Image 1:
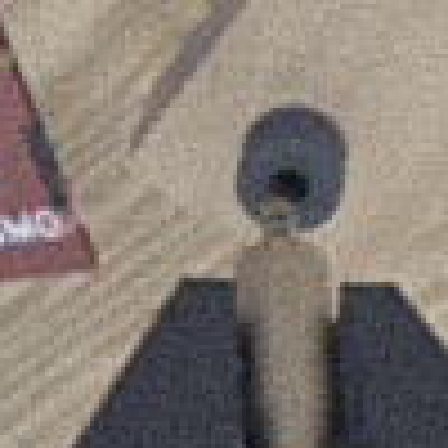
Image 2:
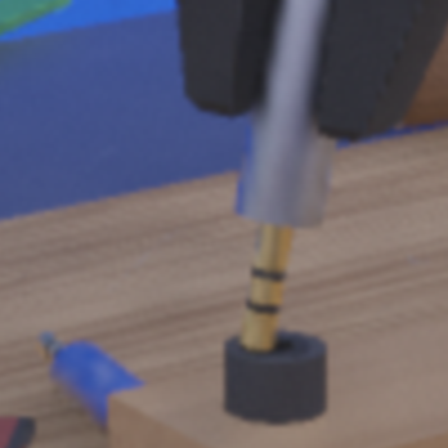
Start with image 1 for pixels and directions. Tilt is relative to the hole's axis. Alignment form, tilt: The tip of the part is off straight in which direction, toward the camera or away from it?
The tip is off straight by 7° away from the camera.
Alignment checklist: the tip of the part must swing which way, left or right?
right
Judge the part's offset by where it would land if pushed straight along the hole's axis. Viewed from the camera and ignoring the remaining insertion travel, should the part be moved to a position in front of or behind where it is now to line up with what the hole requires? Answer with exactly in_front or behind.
in_front
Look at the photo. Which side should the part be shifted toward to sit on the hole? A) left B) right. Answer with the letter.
B
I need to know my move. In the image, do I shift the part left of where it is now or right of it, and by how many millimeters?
Right of it, 0.7 mm
